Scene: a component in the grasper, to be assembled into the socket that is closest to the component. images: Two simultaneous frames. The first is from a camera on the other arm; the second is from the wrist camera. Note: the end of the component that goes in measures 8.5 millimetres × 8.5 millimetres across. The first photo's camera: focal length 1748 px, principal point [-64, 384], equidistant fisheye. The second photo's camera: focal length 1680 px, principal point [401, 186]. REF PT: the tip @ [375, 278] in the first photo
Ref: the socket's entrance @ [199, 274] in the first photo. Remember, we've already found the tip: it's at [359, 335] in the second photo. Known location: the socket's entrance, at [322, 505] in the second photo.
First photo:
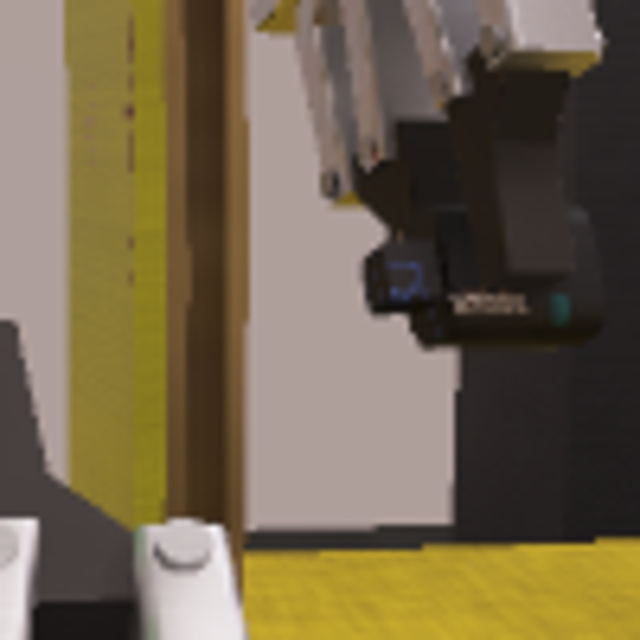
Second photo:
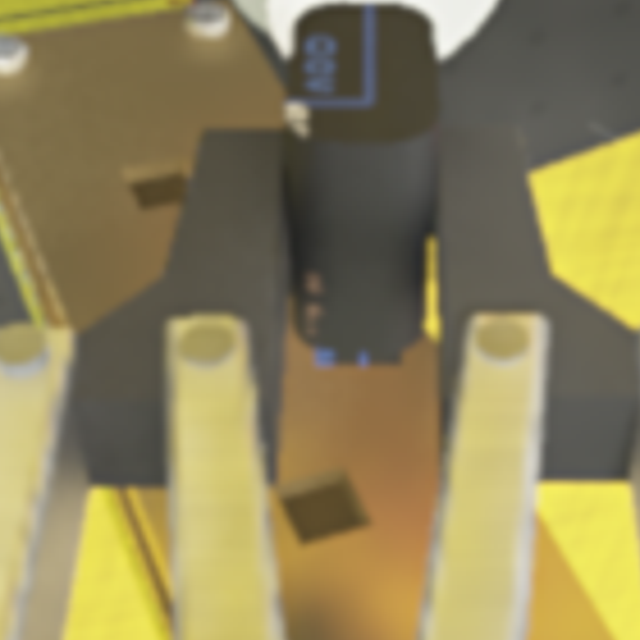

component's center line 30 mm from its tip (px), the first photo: [549, 277]
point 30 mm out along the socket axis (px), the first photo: [394, 271]
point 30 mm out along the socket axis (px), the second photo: [345, 318]
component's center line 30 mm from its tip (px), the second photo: [362, 110]
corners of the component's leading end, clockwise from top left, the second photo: [320, 306], [398, 307], [399, 365], [318, 364]
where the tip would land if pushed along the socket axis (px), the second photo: [338, 494]
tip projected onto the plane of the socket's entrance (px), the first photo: [203, 281]

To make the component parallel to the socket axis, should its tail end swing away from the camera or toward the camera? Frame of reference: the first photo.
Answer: toward

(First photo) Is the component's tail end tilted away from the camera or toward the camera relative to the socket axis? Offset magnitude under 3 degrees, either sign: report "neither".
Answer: away

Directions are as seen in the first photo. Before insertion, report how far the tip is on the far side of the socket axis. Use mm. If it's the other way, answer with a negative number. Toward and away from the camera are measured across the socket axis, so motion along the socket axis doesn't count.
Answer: -2

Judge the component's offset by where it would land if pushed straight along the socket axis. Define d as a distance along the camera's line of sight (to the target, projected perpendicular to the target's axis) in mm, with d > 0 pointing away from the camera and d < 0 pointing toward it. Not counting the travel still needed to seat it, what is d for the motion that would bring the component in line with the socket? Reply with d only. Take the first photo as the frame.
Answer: 2

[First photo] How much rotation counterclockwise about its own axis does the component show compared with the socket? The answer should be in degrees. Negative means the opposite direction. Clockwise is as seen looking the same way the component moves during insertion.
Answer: -24

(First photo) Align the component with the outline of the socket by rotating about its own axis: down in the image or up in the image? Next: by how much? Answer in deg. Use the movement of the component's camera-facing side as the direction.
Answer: down, 24 degrees

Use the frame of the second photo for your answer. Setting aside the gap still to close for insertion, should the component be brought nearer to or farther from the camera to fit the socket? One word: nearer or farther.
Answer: nearer

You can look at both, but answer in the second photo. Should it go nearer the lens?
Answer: Yes

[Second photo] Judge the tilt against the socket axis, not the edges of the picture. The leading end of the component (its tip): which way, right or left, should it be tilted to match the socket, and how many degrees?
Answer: Left, 5°

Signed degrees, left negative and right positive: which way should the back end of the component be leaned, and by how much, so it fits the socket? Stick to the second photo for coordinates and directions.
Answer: +5°
